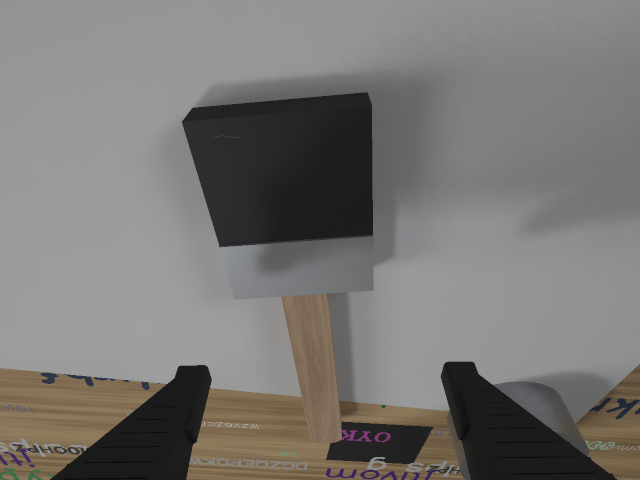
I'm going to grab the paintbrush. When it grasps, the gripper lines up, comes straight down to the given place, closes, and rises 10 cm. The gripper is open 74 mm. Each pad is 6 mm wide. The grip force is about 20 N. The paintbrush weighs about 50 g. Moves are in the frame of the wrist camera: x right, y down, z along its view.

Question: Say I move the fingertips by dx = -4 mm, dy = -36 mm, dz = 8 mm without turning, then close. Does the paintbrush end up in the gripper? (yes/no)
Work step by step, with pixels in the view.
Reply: Open fingertips: (206, 258) and (423, 254)
Their height above the table: 18 mm
Way in: clear.
Between the pads: nothing. They close 5 mm short of it.
Answer: no

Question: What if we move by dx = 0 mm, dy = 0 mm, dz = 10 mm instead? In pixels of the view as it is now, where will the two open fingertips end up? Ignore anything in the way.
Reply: (218, 362) and (432, 359)

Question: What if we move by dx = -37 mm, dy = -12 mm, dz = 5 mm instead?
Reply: (104, 330) and (327, 327)

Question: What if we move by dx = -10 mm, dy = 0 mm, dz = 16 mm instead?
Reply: (195, 357) and (400, 354)

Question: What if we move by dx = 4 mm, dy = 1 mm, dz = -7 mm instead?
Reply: (215, 385) and (461, 381)

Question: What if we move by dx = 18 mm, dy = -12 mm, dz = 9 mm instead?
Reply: (269, 328) and (485, 325)

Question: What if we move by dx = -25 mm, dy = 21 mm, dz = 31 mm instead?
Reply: (168, 399) and (353, 397)

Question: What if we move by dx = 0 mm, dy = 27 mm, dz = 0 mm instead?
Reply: (210, 457) and (441, 454)
